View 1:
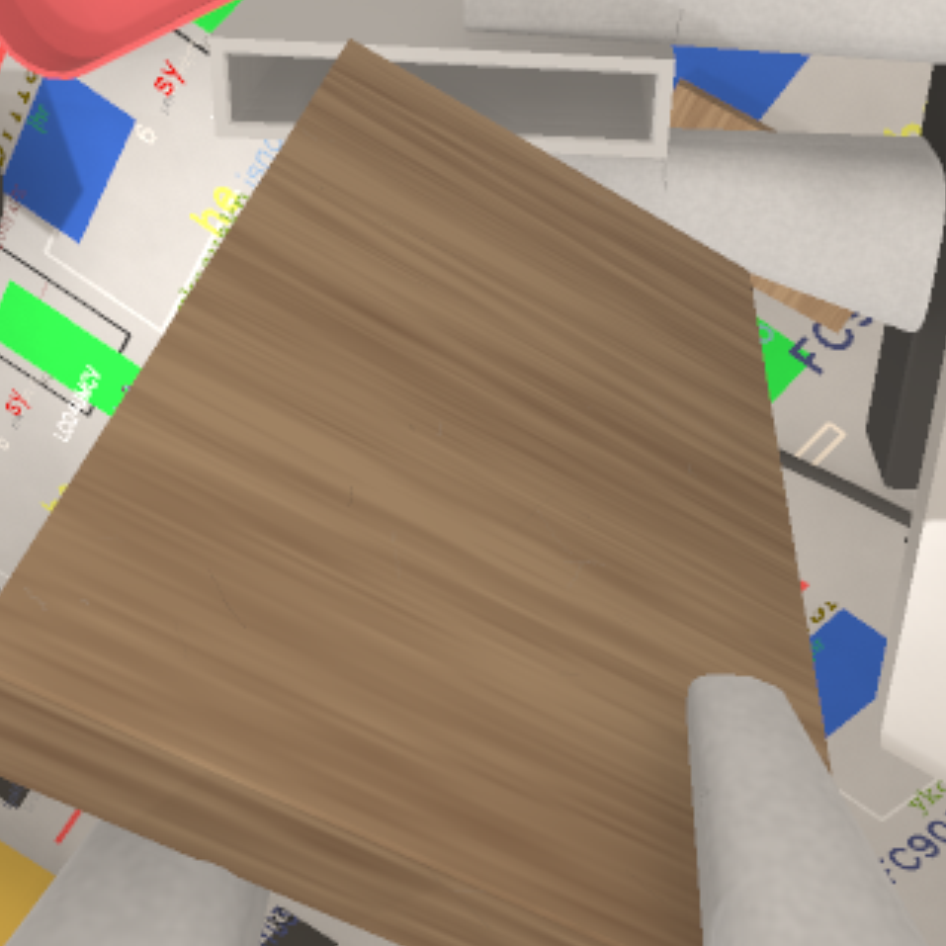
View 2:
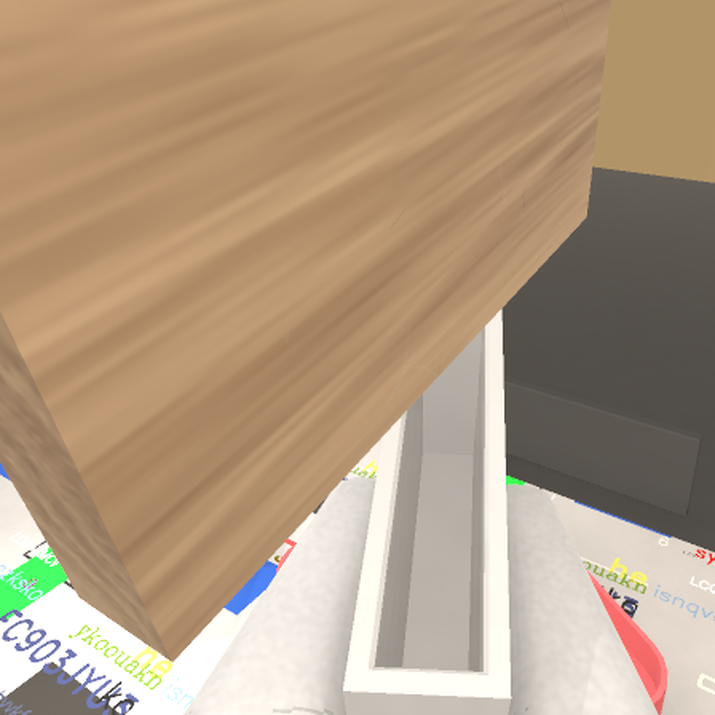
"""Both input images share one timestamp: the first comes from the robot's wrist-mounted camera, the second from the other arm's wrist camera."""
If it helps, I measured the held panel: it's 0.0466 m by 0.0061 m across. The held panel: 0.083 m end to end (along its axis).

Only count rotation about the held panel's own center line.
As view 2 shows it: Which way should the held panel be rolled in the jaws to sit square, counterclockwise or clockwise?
Counterclockwise
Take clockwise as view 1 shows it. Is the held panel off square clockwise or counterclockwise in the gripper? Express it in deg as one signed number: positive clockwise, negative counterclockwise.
+28
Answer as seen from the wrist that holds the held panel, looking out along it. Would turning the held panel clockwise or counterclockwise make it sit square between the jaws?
Counterclockwise
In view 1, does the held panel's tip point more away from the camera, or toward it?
Away
